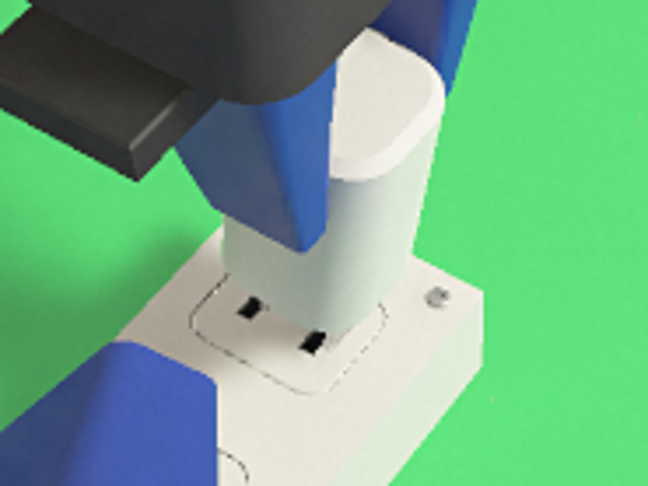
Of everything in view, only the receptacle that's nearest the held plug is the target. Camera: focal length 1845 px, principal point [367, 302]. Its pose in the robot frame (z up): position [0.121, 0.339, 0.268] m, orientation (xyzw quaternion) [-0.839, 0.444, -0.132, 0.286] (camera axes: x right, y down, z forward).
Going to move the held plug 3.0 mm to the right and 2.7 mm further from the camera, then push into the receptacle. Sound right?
No. That move goes the wrong way. Swing the held plug's upper end 7° to the left and 5° further from the camera, pivoting on its bottom. Shift the held plug 3.0 mm to the left and 2.7 mm further from the camera. Then guide it straight in.
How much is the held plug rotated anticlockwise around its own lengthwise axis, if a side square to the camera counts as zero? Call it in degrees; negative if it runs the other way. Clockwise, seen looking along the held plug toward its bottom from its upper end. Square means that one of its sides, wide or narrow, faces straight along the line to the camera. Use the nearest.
-29
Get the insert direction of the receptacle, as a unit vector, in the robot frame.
[0.00, 0.00, -1.00]
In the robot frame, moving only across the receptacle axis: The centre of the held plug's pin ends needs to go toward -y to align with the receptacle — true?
no
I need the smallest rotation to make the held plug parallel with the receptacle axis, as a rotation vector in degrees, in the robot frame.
[-9, -1, 0]
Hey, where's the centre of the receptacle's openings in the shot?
[288, 318]
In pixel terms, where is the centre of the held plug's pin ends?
[306, 318]
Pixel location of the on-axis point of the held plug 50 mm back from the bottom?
[333, 133]
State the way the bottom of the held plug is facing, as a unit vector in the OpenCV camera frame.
[-0.10, 0.53, 0.84]
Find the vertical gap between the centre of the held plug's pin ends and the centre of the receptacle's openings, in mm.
3.1 mm
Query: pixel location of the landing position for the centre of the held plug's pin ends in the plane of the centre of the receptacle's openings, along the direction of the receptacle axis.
[307, 329]
